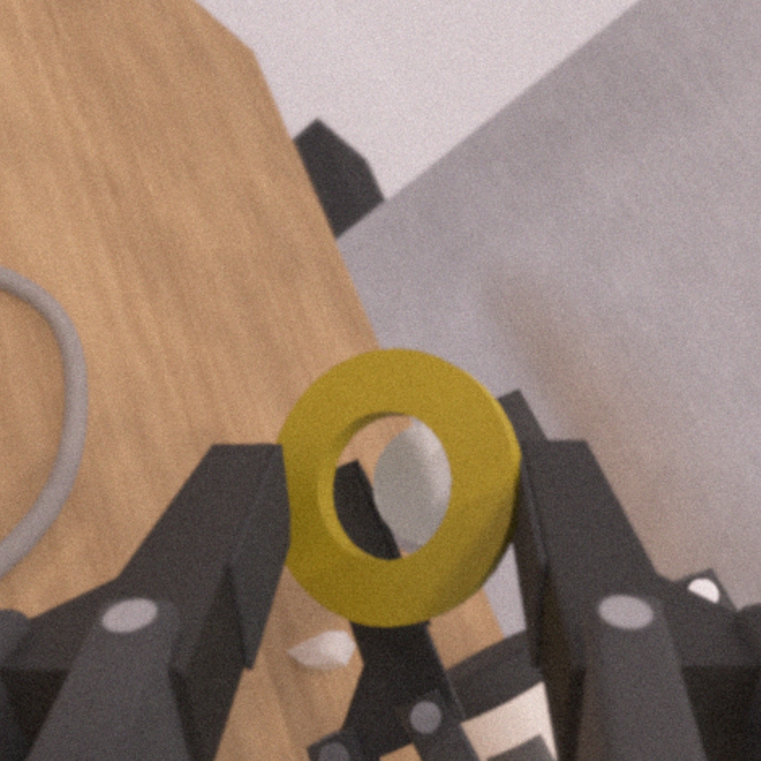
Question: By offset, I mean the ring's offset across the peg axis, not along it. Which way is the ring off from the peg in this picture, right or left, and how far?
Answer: Left, 5.9 mm
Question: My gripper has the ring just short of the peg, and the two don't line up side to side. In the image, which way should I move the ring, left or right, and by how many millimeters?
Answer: Right, 5.9 mm
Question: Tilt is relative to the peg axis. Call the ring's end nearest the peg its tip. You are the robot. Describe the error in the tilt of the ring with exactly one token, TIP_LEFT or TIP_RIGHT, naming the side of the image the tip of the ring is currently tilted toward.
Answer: TIP_RIGHT
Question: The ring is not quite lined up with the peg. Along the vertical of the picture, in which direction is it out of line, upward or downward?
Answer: Downward
